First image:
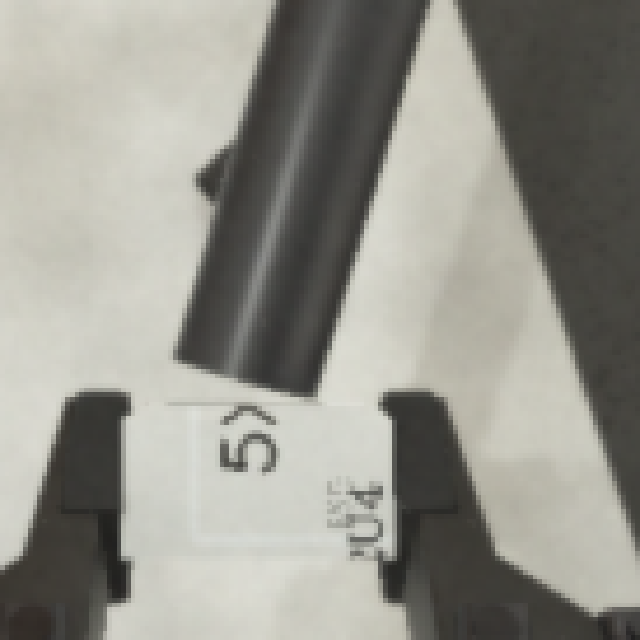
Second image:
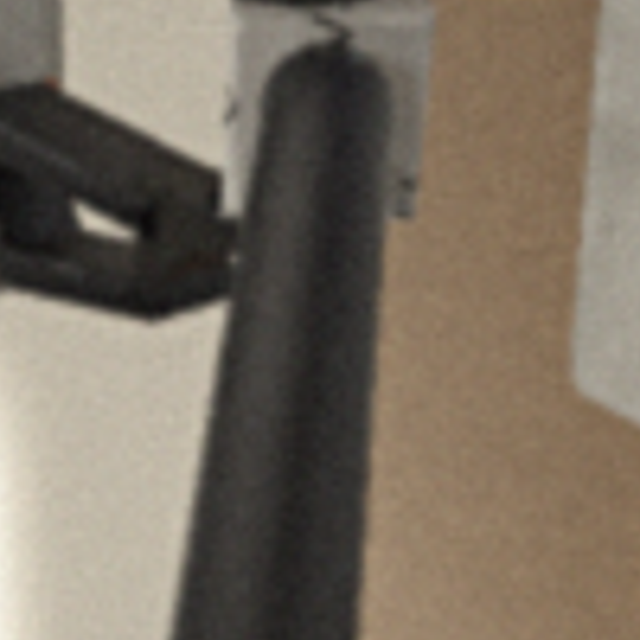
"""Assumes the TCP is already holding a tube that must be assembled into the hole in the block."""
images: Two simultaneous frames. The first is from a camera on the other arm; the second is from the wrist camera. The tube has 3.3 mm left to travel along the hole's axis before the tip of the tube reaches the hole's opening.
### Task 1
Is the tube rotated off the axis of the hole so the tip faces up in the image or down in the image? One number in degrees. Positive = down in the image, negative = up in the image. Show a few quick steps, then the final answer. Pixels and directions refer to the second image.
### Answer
Tip at [326, 116]
50 mm back along its center line: [300, 337]
If it were straight, that would be at [337, 232]
The difference has a component of 111.6 px down in the image
At about 8.13 px/mm, that's 111.6 / 8.13 = 13.7 mm
Its tail end leans asin(13.7 / 50) = 16° that way, so its tip points up in the image
Answer: -16
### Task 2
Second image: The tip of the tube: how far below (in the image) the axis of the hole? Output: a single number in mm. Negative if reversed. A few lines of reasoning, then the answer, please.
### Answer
Tip at [326, 116], hole at [327, 111]
Gap along the axis ≈ 3.3 mm
Pushed straight in, it lands at [326, 110]
Its miss has a component of 1.7 px up in the image
Scale that way ≈ 7.03 px/mm
Offset = 1.7 / 7.03 = 0.2 mm
Answer: -0.2
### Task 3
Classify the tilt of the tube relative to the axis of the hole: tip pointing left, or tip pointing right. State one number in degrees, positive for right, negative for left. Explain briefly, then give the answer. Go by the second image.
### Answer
Tip at [326, 116]
50 mm back along its center line: [300, 337]
If it were straight, that would be at [337, 232]
The difference has a component of 33.3 px left
At about 8.55 px/mm, that's 33.3 / 8.55 = 3.9 mm
Its tail end leans asin(3.9 / 50) = 4° that way, so its tip points right
Answer: 4
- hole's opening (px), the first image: [245, 405]
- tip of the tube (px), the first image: [243, 378]
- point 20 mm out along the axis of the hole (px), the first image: [245, 246]
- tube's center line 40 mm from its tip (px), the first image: [331, 72]
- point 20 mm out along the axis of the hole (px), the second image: [330, 151]
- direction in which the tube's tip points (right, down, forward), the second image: [0.11, -0.74, 0.66]
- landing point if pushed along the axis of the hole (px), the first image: [243, 405]
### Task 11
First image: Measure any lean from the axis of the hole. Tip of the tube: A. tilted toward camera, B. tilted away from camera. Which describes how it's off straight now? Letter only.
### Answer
B
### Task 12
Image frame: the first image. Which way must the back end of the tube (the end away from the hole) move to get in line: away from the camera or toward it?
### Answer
Away from the camera
